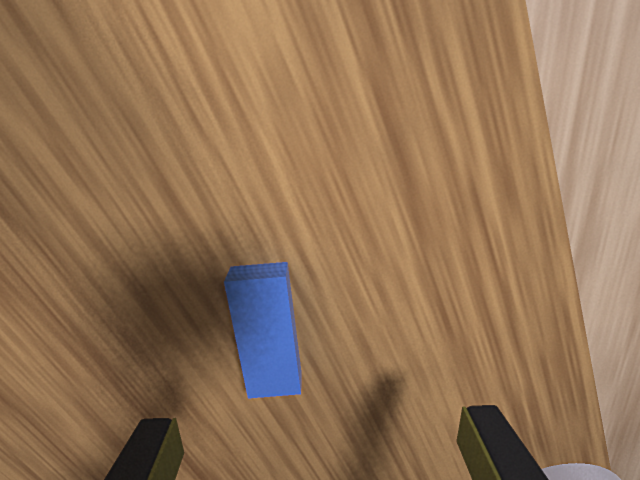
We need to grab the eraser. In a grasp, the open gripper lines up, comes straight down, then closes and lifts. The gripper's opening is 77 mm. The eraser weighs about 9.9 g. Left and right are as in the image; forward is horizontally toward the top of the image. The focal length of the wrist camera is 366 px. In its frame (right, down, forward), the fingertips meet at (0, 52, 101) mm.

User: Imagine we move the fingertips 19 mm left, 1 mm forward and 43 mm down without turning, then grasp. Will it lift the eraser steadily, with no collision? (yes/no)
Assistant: yes

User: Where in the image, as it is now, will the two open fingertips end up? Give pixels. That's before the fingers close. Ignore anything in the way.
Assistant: (165, 336) and (367, 328)

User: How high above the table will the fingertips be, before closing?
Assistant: 4 mm

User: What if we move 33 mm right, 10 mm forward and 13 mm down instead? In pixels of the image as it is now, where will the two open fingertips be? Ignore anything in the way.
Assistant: (301, 371) and (555, 362)
